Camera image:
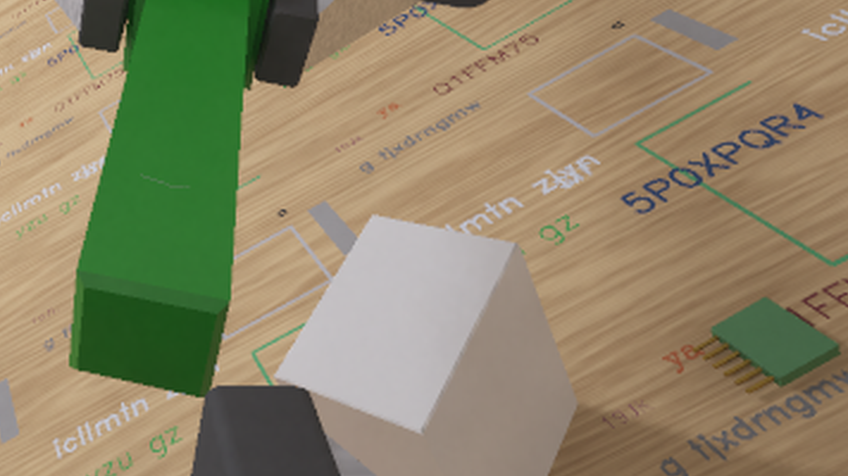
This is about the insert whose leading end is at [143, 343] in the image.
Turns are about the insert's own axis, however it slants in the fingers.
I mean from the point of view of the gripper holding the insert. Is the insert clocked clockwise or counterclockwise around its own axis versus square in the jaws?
clockwise
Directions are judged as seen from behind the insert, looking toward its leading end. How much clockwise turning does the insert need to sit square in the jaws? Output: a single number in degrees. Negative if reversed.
-3.3
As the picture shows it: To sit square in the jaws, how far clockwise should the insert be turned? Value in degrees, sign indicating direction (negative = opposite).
3.3
